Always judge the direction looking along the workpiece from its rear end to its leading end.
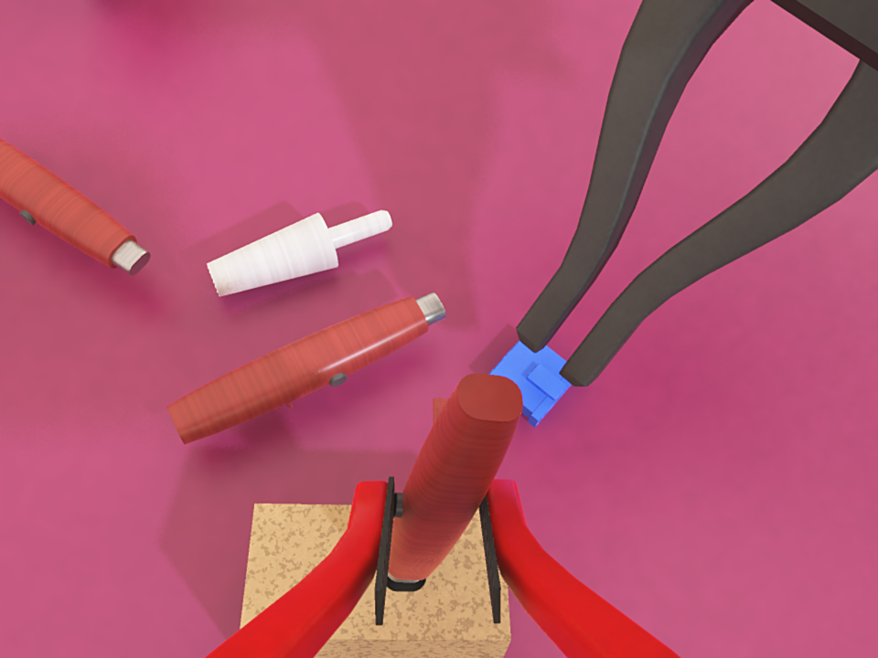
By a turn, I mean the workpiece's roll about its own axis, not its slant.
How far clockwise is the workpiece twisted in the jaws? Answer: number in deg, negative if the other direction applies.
0.0
